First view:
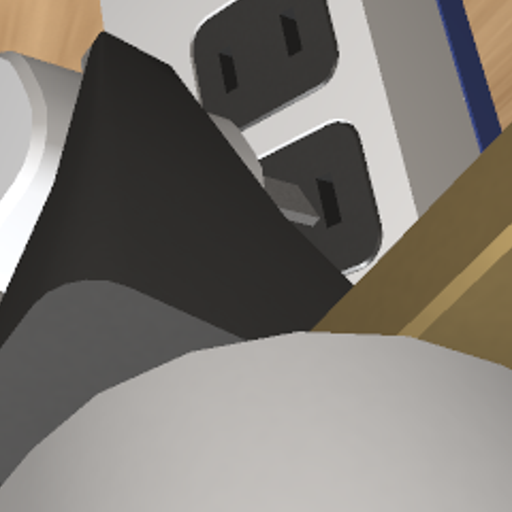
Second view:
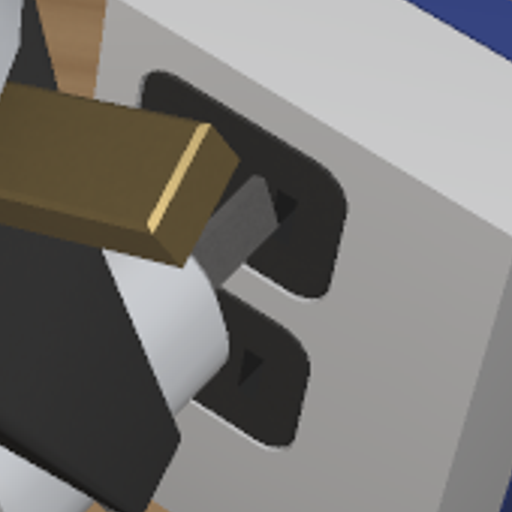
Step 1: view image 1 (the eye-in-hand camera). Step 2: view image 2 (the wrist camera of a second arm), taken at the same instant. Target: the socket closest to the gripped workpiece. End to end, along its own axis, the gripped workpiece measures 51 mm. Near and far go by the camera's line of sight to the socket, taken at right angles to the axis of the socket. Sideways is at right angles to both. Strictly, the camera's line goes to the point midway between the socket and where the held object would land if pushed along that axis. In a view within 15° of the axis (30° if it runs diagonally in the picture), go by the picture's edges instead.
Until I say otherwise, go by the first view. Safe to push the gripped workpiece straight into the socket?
No. Roll the gripped workpiece 24° clockwise, as seen from its back end. Move the gripped workpiece 3.5 mm toward the top of the picture and 1.5 mm to the far side. Then guide it straight in.
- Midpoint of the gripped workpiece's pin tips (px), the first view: (277, 238)
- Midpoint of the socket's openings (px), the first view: (293, 215)
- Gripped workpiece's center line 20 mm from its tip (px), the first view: (170, 213)
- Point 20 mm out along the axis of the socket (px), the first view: (191, 194)
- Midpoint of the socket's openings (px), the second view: (234, 188)
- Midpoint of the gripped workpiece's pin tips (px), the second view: (220, 186)
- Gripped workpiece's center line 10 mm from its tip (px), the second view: (163, 244)
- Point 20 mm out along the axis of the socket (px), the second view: (121, 297)
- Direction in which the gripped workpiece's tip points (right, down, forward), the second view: [0.60, -0.63, 0.49]
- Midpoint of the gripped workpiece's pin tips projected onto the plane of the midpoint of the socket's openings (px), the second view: (241, 166)
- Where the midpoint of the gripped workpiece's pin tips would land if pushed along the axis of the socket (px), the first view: (296, 241)
